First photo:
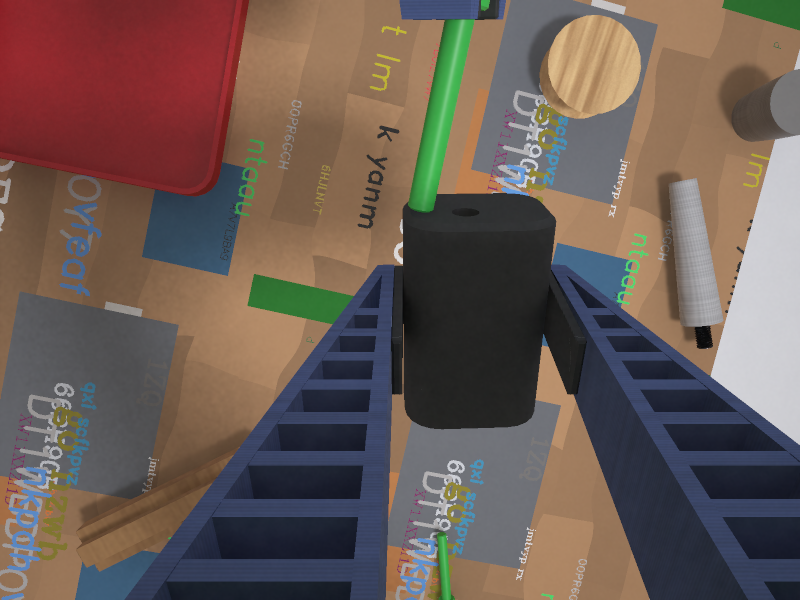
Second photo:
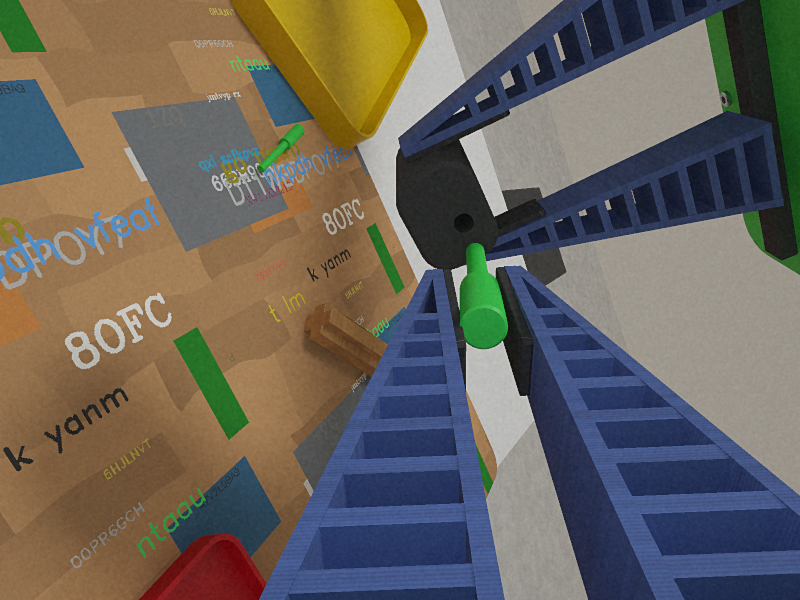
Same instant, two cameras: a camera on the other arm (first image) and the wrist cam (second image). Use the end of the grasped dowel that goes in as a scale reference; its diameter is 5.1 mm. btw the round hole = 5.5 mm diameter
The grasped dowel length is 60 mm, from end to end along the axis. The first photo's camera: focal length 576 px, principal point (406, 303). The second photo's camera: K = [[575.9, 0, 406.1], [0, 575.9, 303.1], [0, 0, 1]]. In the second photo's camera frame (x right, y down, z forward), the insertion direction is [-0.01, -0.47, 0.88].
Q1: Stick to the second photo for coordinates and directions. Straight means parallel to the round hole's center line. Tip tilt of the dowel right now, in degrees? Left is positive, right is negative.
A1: -2°
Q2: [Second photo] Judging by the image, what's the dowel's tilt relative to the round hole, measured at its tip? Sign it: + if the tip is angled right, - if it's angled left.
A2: 2°
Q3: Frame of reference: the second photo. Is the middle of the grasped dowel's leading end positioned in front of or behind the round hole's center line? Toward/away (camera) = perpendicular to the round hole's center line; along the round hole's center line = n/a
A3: Behind
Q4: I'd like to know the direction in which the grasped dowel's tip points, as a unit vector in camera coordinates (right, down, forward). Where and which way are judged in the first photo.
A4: [-0.19, 0.89, 0.41]
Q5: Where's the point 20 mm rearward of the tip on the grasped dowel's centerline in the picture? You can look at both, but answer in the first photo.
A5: (442, 103)
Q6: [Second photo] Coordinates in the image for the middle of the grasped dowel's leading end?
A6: (475, 251)
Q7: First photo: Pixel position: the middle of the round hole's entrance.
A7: (465, 212)
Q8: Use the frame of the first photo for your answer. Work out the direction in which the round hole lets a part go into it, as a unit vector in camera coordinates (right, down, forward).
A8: [0.00, 0.90, 0.44]
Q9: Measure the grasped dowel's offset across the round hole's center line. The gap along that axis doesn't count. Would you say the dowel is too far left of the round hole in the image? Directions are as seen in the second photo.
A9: No
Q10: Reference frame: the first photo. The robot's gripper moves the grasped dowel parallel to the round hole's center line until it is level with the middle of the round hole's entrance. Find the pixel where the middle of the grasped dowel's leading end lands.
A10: (420, 211)
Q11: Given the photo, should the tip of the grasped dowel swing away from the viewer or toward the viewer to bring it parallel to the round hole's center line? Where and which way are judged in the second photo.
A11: Toward
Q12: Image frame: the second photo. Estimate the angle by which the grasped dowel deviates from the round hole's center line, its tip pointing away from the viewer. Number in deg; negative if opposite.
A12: +11
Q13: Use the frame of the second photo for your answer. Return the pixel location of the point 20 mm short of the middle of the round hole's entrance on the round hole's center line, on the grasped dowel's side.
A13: (472, 251)
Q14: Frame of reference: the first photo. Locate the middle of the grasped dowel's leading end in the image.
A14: (420, 209)
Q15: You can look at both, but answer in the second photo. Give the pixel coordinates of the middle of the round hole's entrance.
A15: (463, 223)
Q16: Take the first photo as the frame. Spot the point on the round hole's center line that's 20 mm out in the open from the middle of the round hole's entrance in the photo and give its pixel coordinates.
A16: (470, 104)
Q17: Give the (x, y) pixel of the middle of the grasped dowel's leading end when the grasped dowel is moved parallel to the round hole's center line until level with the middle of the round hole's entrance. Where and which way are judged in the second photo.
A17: (474, 250)
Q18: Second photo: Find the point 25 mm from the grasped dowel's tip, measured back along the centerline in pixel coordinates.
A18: (477, 275)
